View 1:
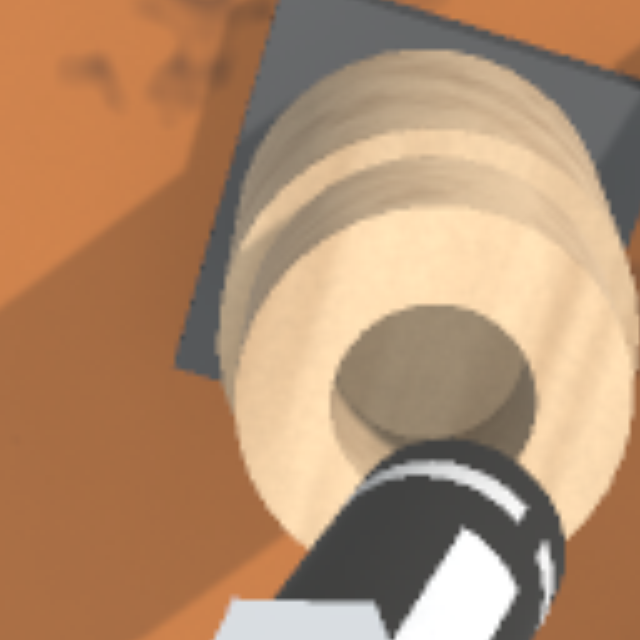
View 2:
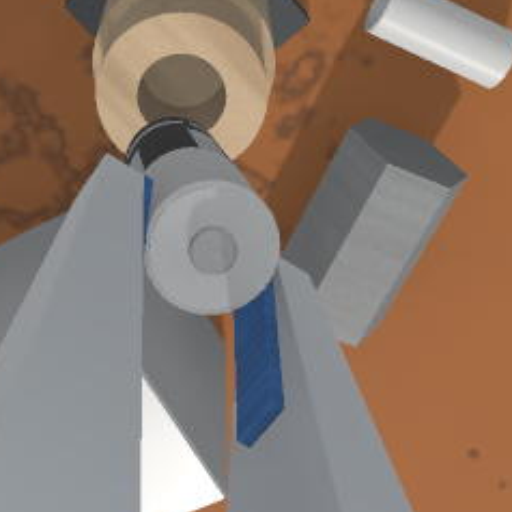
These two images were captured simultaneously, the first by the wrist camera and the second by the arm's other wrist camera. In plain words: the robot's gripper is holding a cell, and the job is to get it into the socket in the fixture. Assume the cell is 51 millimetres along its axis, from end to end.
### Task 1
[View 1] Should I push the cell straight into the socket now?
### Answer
Not yet. Swing the cell's back end 16° to the right, pivoting on its tip. Shift the cell 0.7 mm to the left. Then slide it straight in.
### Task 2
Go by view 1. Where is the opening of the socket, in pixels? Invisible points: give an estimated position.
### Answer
(433, 405)
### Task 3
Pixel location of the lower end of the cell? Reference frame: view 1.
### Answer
(455, 543)
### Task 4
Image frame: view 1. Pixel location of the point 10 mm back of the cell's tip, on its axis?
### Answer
(415, 607)
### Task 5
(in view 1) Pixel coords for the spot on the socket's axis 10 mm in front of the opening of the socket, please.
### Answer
(436, 451)
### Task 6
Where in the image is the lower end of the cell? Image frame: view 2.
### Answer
(172, 165)
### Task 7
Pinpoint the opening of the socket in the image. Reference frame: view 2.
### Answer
(181, 96)
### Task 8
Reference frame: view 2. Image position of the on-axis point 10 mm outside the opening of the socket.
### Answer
(180, 119)
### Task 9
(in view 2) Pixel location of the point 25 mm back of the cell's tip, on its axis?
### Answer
(188, 199)
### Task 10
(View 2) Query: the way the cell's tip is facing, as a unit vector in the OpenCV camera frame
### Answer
[-0.09, -0.23, 0.97]
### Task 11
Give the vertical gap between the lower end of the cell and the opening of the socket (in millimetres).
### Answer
26.6
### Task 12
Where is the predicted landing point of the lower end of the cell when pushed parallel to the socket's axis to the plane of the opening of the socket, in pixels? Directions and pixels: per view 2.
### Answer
(177, 99)
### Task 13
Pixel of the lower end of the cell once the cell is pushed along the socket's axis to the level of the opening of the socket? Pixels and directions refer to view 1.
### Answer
(443, 409)
